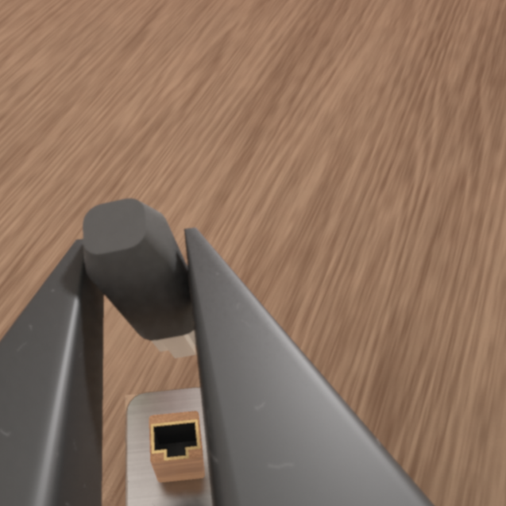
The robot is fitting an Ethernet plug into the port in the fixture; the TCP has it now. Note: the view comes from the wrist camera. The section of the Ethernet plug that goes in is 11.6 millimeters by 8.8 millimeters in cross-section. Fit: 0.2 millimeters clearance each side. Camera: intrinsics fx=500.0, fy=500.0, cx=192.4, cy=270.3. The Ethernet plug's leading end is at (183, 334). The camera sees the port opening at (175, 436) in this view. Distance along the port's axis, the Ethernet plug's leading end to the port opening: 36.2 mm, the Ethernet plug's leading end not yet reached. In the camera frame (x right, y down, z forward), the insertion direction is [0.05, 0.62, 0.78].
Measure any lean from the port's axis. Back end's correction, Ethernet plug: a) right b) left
a

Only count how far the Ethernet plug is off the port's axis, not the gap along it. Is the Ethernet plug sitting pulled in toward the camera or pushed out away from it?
Pushed out away from the camera, 9.9 mm.

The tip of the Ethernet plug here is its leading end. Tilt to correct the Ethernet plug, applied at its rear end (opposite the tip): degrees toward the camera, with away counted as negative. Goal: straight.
-9°

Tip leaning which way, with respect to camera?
Away from the camera.
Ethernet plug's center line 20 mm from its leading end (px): (161, 300)
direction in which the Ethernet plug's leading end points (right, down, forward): [0.20, 0.45, 0.87]
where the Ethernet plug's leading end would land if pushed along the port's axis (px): (191, 399)
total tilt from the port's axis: 14°
